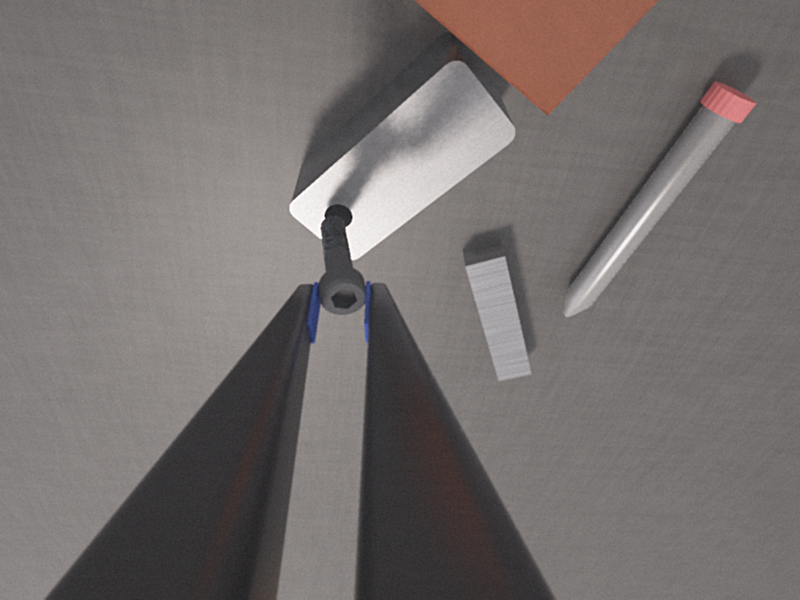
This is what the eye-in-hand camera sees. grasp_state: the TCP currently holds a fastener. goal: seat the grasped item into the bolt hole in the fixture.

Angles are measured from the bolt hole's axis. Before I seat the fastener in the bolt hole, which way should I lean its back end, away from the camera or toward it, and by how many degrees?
Away from the camera, by 2 degrees.
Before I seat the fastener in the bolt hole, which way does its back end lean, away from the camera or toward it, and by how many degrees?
Toward the camera, by 2 degrees.
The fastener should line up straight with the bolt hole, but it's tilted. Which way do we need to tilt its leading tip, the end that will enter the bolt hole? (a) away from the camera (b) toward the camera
b
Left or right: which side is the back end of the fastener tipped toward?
Right
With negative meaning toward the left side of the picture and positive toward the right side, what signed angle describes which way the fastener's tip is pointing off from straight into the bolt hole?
-9°
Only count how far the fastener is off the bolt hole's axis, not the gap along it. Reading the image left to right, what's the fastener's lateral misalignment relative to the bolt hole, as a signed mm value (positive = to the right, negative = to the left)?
-1.4 mm
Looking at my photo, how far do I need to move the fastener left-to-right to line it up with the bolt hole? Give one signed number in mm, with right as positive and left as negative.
+1.4 mm
